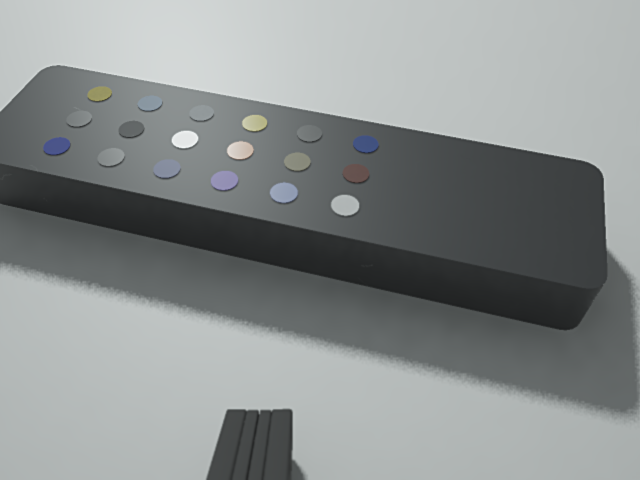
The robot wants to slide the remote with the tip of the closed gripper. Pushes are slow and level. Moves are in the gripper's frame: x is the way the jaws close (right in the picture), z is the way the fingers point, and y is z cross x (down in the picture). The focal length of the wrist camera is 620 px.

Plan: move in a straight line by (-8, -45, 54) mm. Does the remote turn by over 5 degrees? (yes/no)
yes

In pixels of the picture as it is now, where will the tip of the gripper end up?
(244, 192)

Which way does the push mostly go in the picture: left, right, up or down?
up

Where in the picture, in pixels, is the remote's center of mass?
(283, 183)

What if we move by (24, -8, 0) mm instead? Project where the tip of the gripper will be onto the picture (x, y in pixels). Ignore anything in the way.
(372, 391)
